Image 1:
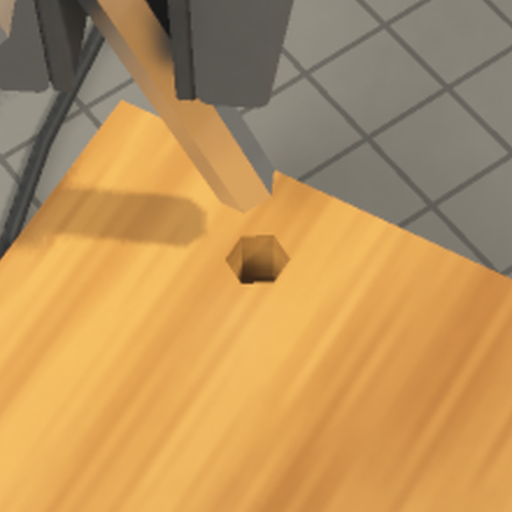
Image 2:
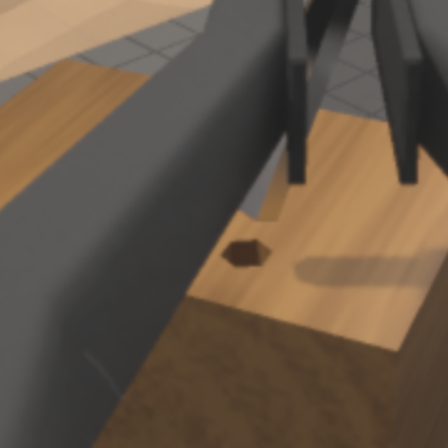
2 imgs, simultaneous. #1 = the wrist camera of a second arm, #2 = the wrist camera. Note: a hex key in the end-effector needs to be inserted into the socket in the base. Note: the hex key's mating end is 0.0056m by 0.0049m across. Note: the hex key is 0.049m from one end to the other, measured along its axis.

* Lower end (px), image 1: (248, 187)
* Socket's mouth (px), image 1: (257, 259)
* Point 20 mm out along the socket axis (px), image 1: (257, 116)
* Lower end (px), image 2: (255, 211)
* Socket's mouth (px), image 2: (246, 253)
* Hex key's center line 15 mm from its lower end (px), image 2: (299, 90)
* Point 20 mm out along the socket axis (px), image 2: (244, 96)
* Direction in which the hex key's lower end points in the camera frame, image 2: [-0.32, 0.93, 0.19]
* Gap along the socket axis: 7 mm
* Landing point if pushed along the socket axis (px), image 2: (255, 266)
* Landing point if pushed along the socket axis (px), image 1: (249, 235)

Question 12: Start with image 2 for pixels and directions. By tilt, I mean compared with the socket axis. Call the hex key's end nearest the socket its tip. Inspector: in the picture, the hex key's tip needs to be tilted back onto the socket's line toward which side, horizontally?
Right

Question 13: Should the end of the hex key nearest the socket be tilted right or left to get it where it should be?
right

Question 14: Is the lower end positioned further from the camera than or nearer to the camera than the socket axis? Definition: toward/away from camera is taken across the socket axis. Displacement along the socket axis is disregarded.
Nearer

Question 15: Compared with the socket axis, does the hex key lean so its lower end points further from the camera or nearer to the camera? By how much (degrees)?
6° nearer

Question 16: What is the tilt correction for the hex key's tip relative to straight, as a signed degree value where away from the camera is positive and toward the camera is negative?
+6°

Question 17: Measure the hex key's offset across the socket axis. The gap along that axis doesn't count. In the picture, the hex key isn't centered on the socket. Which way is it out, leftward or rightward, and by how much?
Rightward, 1 mm

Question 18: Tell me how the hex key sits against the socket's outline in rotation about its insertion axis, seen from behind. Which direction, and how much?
Counterclockwise, 23 degrees

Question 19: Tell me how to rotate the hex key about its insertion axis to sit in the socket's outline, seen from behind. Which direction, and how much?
Clockwise, 23 degrees

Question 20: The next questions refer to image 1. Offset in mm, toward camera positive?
-3 mm

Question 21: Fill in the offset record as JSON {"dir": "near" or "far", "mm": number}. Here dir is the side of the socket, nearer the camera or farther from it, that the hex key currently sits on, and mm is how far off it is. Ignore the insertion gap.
{"dir": "far", "mm": 3}

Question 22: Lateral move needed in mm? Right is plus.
1 mm
